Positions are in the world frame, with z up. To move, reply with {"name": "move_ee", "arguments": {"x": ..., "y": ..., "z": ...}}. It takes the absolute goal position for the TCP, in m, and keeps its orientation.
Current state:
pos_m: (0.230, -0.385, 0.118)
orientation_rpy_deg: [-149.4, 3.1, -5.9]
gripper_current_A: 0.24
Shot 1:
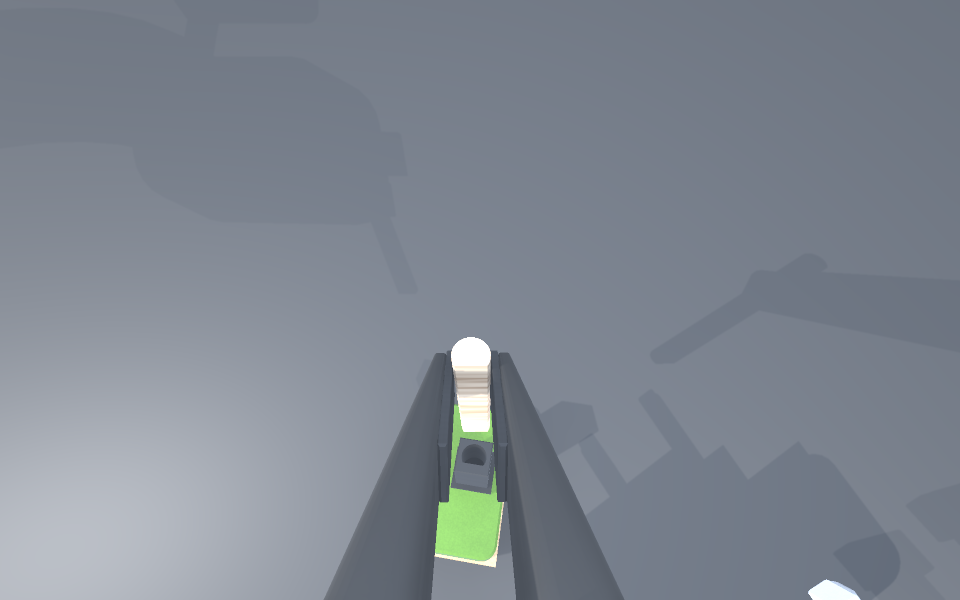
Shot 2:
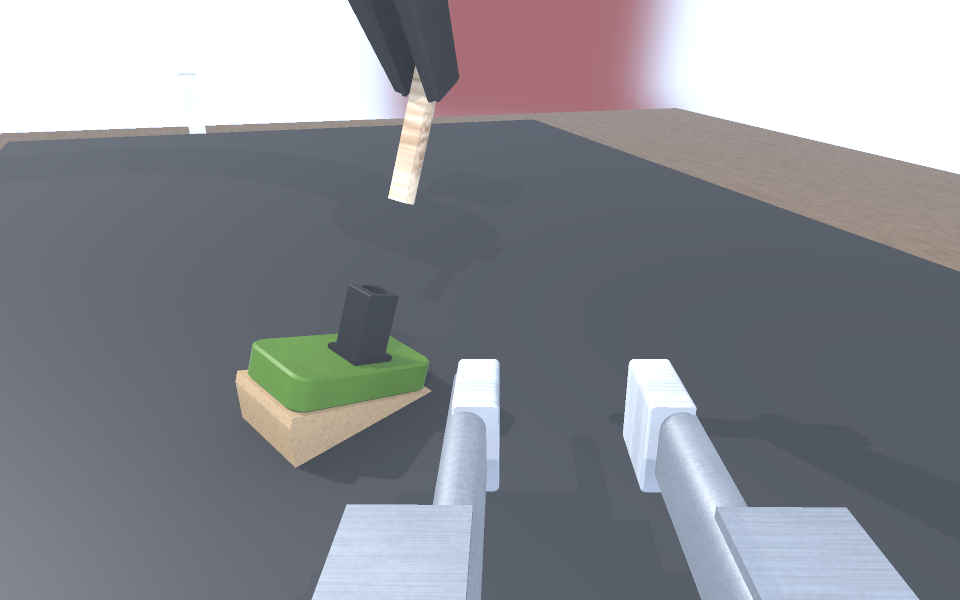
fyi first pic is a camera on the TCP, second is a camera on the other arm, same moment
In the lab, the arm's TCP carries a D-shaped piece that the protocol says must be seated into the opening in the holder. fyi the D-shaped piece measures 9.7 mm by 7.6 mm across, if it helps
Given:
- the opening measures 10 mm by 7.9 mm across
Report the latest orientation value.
[-149.4, 3.1, -5.9]
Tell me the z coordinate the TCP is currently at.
0.118
